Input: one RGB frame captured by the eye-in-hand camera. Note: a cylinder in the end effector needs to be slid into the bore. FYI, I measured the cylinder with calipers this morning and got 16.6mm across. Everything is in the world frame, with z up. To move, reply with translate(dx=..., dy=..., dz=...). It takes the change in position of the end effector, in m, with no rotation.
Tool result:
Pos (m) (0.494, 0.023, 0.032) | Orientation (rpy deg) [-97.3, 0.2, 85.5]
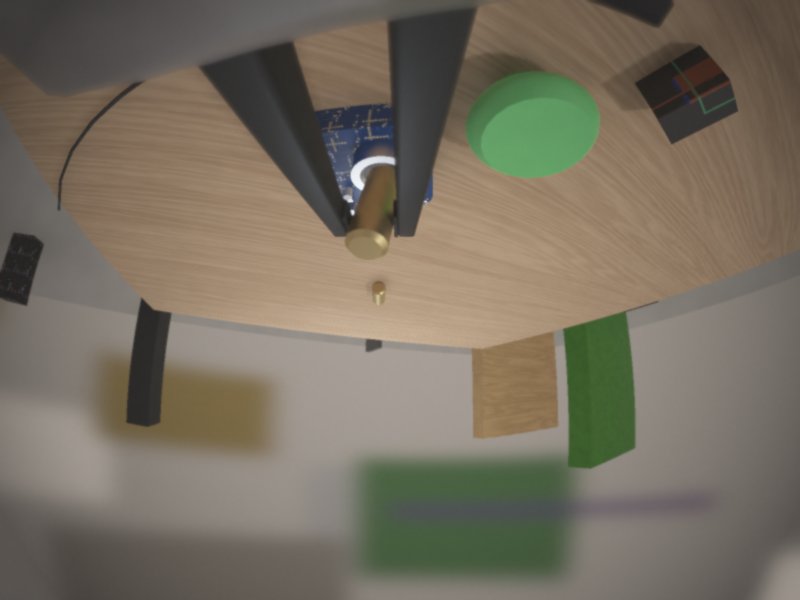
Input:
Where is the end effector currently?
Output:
(0.494, 0.023, 0.032)
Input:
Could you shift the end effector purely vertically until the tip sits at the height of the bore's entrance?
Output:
translate(dx=0.000, dy=0.000, dz=-0.009)
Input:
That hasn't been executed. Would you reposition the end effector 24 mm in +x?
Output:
translate(dx=0.024, dy=0.000, dz=0.000)
